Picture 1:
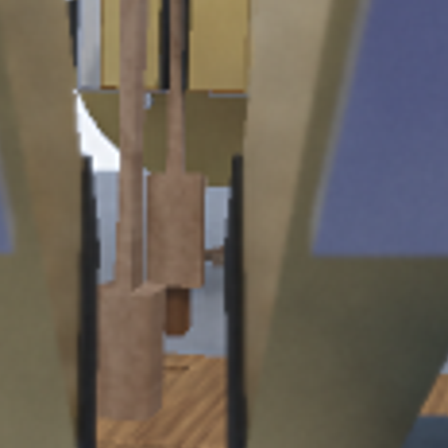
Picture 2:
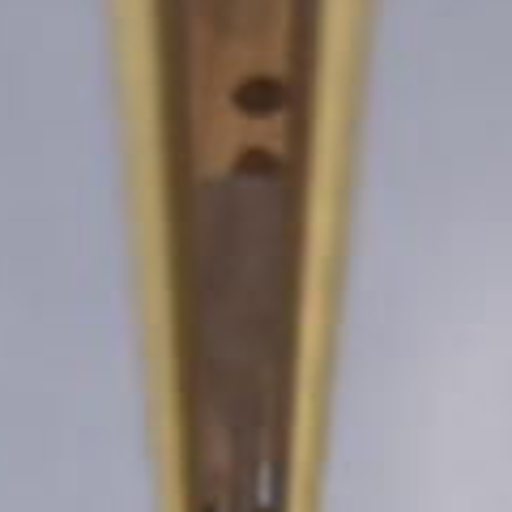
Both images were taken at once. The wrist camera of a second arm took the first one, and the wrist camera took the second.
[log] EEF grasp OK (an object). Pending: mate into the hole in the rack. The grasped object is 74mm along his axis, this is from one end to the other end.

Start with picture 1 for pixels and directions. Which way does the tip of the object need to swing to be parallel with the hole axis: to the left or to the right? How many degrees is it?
left, 1 deg
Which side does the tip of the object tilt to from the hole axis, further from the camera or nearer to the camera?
nearer
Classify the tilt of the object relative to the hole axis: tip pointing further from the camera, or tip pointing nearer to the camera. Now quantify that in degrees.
nearer, 7 deg
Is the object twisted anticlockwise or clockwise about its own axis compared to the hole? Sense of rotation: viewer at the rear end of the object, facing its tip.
anticlockwise
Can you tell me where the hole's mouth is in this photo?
[175, 368]
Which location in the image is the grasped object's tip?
[174, 336]
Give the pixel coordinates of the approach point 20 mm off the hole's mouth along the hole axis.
[178, 255]
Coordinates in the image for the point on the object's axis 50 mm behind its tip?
[177, 46]
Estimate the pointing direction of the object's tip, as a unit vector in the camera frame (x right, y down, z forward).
[-0.01, 0.99, 0.10]
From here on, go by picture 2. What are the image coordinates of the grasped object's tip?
[256, 157]
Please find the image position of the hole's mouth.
[260, 96]
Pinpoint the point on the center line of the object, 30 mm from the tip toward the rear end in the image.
[245, 439]
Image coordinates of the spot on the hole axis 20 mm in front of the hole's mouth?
[260, 292]
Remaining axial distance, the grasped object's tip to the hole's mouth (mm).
5.8 mm
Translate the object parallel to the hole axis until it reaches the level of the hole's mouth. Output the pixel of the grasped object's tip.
[256, 102]
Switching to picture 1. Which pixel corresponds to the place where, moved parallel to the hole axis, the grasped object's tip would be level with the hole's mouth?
[173, 369]
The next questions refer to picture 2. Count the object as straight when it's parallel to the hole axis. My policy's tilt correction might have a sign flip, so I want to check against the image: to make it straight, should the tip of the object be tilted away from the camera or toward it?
The tip should be tilted toward the camera.
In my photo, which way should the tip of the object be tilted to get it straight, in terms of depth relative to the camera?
Toward the camera
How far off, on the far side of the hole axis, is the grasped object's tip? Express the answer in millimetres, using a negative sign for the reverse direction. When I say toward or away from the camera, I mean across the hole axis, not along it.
0.7
